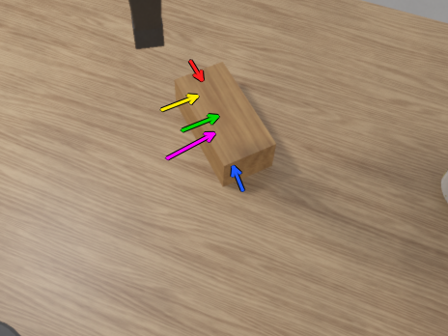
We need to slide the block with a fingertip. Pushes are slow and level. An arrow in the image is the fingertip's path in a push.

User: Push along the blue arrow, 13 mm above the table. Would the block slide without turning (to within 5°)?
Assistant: Yes
